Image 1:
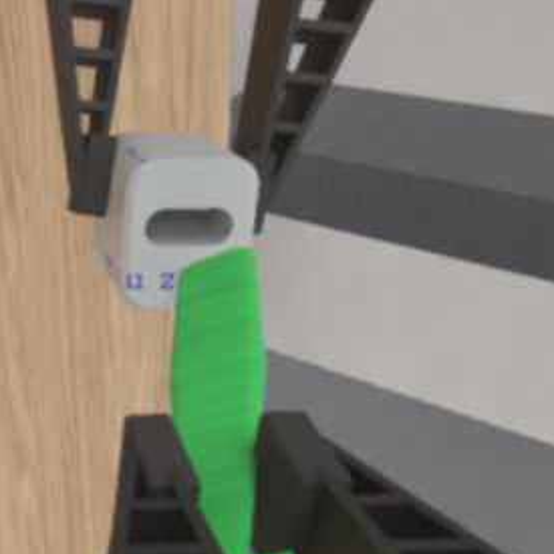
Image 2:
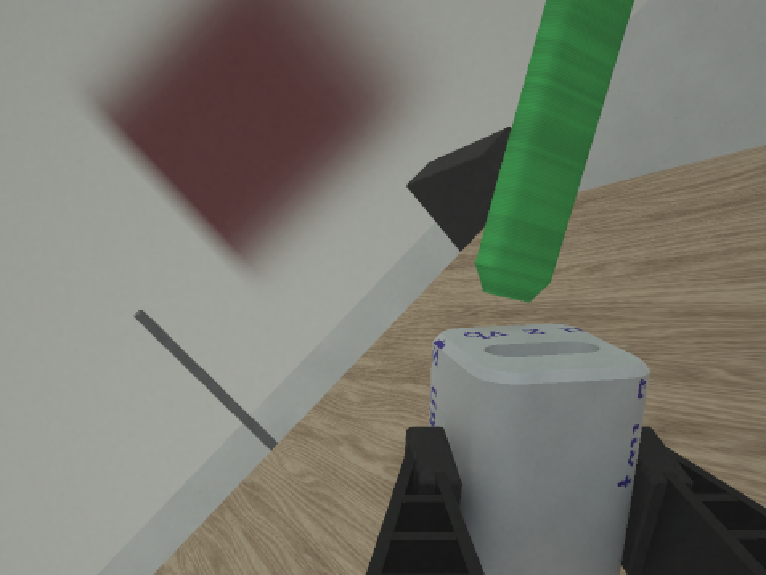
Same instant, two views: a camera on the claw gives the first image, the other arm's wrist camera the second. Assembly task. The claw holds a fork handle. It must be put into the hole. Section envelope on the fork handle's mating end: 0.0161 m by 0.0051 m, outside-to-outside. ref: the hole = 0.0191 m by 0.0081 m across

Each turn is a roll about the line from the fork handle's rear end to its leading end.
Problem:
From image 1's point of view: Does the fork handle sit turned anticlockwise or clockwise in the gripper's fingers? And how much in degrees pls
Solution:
Anticlockwise, 25°
